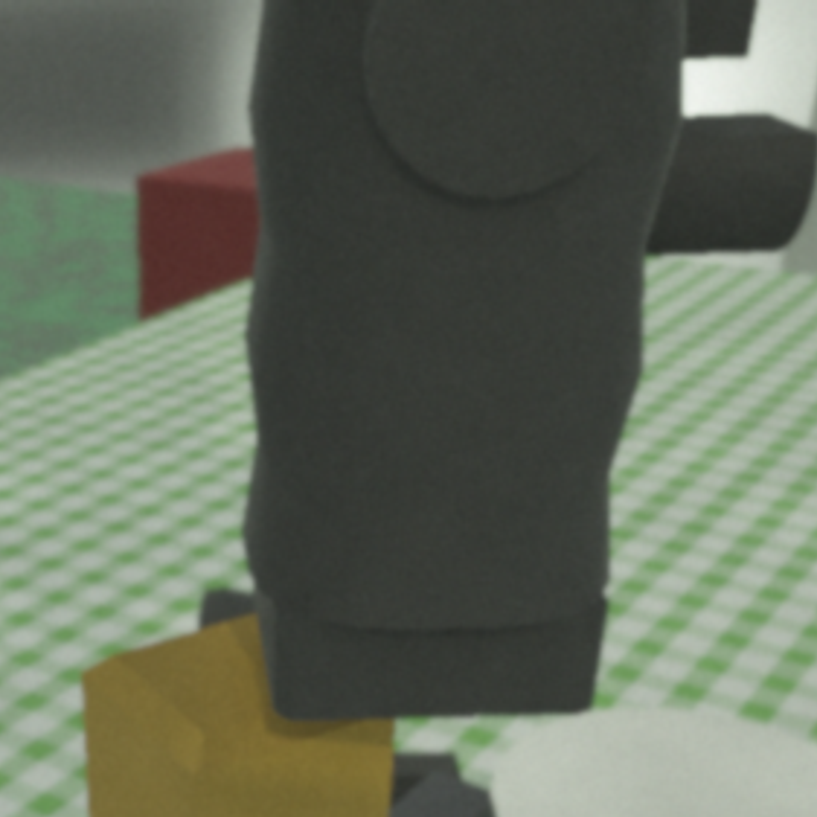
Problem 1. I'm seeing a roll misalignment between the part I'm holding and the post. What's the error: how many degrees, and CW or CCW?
29.1° CW

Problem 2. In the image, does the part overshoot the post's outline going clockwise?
Yes.

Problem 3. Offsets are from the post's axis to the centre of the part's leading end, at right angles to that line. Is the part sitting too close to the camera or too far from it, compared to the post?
Too close

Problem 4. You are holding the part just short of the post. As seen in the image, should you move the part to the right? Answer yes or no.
No
